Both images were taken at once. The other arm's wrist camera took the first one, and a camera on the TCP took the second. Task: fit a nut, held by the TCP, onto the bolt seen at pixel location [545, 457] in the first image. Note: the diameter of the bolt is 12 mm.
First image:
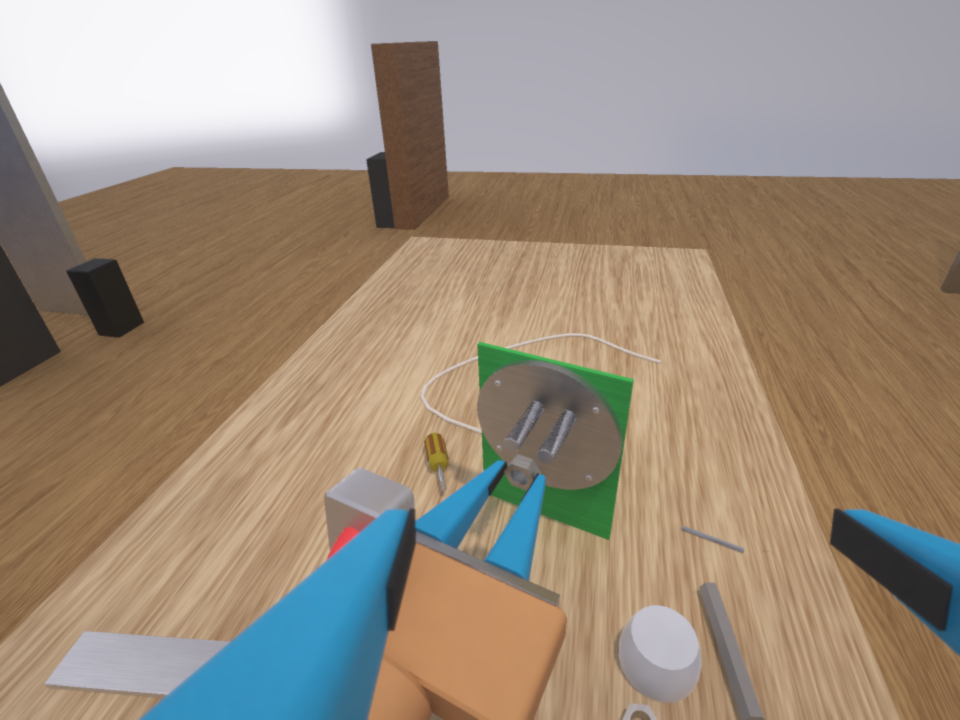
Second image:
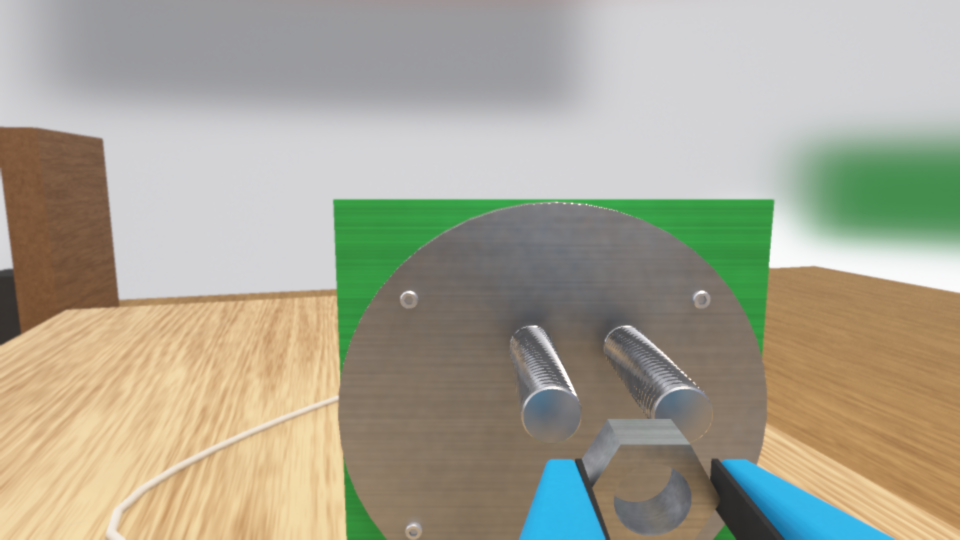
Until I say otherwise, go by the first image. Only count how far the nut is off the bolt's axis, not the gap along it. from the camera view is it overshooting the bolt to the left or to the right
to the left

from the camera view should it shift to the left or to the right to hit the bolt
to the right

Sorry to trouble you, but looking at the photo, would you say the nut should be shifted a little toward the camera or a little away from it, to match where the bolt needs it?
toward
